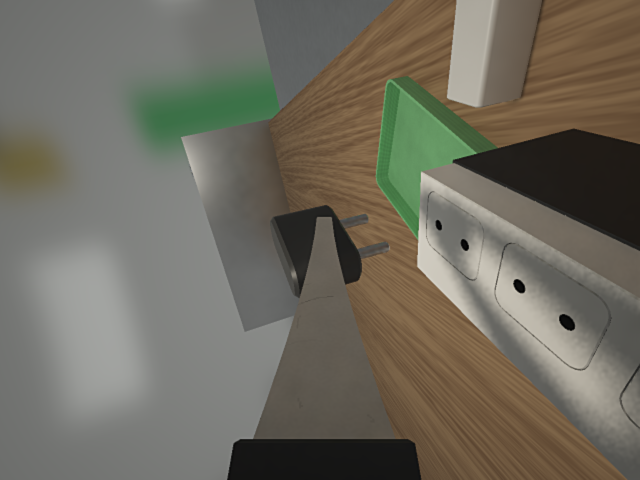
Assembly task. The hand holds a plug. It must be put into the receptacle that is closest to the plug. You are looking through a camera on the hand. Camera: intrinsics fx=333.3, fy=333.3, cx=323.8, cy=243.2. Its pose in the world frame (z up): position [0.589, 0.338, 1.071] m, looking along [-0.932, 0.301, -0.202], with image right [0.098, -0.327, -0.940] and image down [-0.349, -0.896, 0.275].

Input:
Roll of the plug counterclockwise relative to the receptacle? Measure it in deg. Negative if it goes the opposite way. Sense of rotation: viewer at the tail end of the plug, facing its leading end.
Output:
-12

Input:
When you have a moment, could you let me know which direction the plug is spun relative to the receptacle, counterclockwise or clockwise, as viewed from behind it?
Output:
Clockwise

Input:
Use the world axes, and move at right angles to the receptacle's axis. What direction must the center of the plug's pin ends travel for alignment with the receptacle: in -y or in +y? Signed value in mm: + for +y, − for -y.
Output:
-9.0

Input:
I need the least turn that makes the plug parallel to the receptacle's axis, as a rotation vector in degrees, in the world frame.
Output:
[1, -3, 0]

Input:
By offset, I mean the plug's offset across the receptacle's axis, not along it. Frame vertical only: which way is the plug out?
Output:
Toward the top

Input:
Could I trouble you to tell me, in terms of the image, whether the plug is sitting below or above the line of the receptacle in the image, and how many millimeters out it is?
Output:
Above, 10.7 mm

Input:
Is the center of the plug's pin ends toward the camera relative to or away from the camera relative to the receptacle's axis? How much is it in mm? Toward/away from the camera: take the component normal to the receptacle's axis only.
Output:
5.1 mm toward

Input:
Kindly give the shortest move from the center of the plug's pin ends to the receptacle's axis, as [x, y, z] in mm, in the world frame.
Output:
[-7.7, -9.0, 0.0]

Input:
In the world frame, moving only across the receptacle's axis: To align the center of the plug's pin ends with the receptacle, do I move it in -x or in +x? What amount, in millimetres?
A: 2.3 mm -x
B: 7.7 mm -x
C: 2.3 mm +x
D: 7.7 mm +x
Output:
B

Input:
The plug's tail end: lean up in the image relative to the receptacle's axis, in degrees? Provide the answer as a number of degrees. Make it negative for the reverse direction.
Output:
2

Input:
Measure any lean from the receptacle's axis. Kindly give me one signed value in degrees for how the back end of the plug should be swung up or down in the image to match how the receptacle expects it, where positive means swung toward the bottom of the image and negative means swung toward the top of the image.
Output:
+2°
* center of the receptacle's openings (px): [451, 234]
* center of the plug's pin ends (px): [376, 231]
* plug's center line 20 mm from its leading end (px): [332, 242]
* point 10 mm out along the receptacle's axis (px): [431, 240]
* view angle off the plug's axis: 66 degrees
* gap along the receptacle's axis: 35.7 mm
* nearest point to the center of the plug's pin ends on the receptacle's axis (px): [380, 256]
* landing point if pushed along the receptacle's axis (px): [449, 210]
